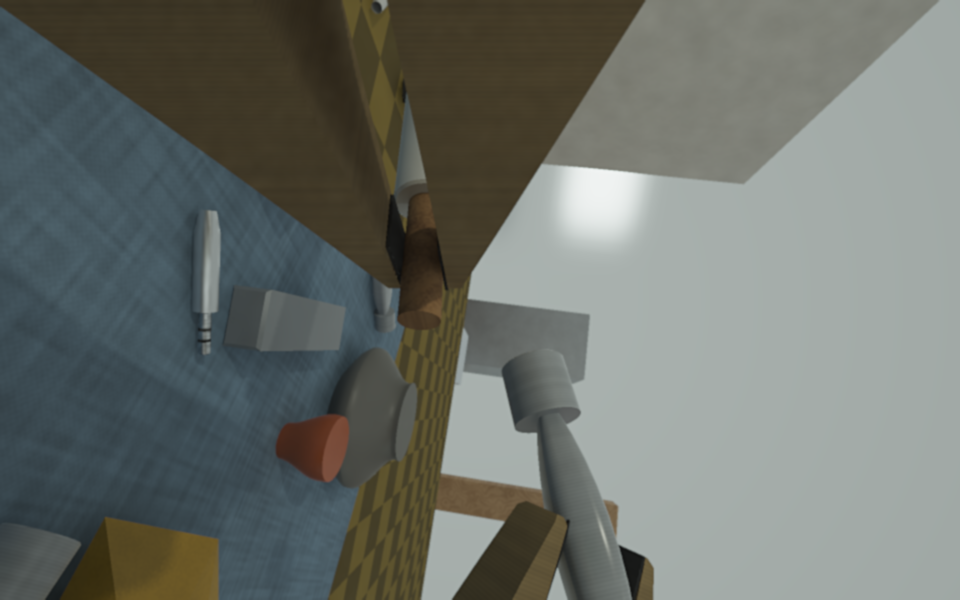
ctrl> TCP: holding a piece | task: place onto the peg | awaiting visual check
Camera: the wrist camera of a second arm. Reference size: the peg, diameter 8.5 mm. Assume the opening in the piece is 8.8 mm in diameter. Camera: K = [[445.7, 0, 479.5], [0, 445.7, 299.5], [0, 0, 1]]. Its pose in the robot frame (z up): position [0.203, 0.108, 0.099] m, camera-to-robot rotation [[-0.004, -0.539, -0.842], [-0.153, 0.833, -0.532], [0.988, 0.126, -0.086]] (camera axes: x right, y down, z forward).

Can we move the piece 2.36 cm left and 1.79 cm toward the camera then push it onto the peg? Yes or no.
No. Tilt the piece's rear end 11 deg left and 5 deg away from the camera, pivoting on its leading end. Then make that move, and guide it straight on.
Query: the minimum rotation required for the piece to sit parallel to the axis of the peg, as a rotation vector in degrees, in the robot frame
[-11, -2, 5]
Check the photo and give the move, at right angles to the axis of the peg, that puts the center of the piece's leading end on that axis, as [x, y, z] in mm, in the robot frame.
[17.9, 4.8, -23.1]
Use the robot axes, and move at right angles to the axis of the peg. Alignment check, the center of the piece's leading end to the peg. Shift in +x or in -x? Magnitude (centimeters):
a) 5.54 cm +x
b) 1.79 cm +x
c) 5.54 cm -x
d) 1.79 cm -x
b
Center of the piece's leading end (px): (532, 364)
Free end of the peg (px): (419, 320)
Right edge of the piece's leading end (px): (562, 359)
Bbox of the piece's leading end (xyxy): [501, 348, 562, 378]
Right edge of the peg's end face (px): (441, 320)
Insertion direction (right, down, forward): [0.00, -0.88, 0.48]
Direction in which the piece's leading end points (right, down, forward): [-0.19, -0.81, 0.55]
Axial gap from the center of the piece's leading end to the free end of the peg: 0.23 cm
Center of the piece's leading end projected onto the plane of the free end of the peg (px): (531, 355)
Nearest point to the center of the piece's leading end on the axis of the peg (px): (418, 331)
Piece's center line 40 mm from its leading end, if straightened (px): (544, 571)
